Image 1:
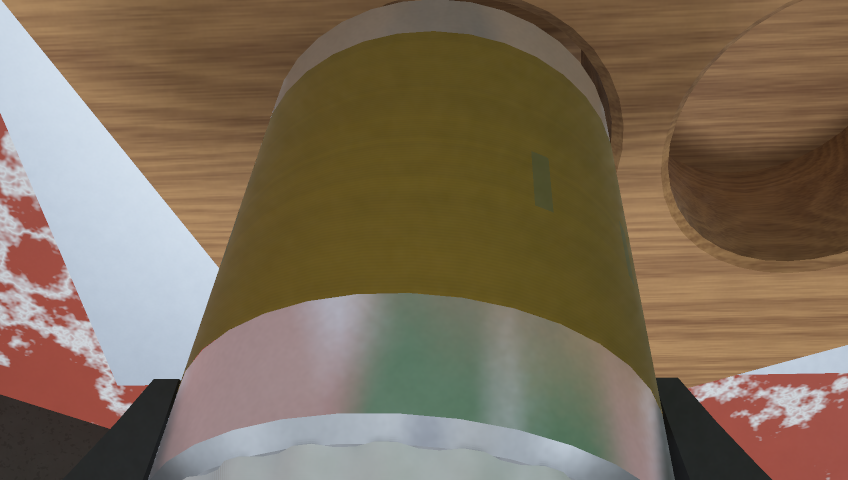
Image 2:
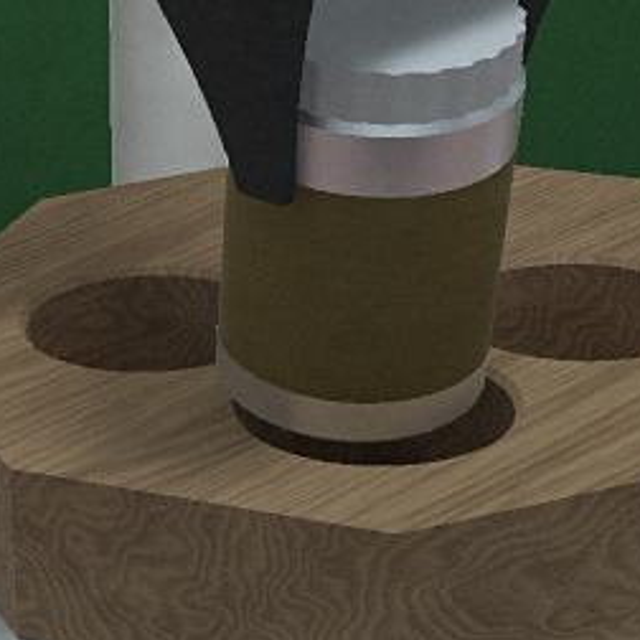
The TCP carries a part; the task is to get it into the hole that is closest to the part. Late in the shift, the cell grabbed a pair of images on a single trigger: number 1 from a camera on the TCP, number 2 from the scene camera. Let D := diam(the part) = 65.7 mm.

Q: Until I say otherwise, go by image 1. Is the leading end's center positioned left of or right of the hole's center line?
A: left
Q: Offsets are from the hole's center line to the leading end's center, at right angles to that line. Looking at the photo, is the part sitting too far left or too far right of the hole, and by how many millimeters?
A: Too far left, 3.3 mm
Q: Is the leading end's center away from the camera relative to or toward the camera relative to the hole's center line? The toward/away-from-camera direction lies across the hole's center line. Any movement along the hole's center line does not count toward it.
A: toward
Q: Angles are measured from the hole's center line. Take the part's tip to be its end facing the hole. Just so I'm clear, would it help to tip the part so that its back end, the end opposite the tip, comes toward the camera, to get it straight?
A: Yes
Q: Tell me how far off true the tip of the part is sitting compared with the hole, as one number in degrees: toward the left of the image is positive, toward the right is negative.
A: -3°
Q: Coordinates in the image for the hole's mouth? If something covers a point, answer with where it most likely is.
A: (454, 154)
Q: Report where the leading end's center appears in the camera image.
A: (438, 146)
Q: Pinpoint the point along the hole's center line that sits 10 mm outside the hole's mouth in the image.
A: (455, 180)
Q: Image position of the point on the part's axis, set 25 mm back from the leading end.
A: (431, 235)
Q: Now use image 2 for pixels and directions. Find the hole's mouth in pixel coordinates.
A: (377, 401)
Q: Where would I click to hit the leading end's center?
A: (348, 372)
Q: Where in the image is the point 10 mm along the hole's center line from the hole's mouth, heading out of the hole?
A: (378, 364)
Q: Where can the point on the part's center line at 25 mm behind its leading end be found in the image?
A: (357, 284)
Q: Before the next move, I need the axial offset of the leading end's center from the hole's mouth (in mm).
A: 7.0
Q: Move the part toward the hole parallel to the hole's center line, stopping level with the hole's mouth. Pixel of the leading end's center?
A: (348, 398)
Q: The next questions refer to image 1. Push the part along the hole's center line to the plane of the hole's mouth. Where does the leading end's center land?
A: (437, 129)
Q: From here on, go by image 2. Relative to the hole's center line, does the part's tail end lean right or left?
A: right
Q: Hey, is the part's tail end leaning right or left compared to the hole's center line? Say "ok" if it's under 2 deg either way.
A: right
